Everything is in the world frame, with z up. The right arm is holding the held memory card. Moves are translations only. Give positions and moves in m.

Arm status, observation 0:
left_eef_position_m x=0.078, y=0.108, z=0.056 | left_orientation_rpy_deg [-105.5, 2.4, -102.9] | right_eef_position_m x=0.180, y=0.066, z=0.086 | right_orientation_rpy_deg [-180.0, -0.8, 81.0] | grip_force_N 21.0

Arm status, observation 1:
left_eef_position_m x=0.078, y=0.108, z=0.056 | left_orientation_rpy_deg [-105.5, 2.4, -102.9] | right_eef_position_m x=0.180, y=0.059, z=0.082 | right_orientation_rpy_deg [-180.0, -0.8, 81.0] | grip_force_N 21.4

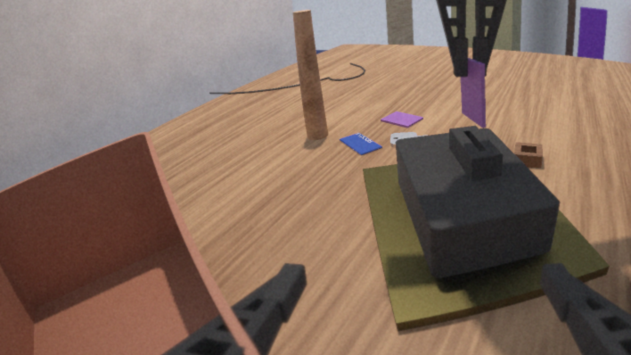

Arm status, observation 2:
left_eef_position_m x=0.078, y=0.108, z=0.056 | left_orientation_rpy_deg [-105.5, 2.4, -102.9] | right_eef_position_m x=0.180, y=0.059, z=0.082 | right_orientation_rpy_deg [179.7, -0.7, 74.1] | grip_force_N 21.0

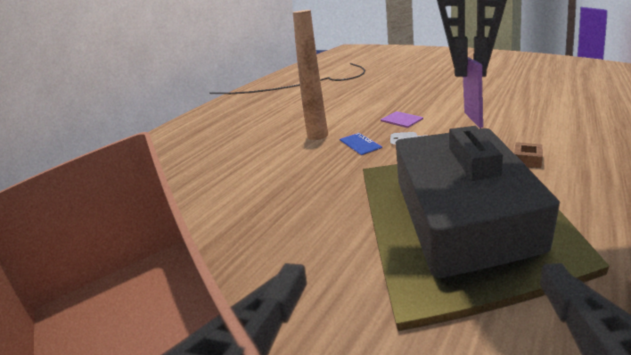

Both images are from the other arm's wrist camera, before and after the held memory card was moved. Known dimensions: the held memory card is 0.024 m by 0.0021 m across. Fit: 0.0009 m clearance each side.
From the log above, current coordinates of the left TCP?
x=0.078, y=0.108, z=0.056
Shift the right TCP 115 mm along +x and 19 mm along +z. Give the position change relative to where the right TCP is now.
x=0.115, y=0.000, z=0.019
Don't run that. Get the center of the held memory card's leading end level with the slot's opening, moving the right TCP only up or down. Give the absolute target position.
x=0.180, y=0.059, z=0.071
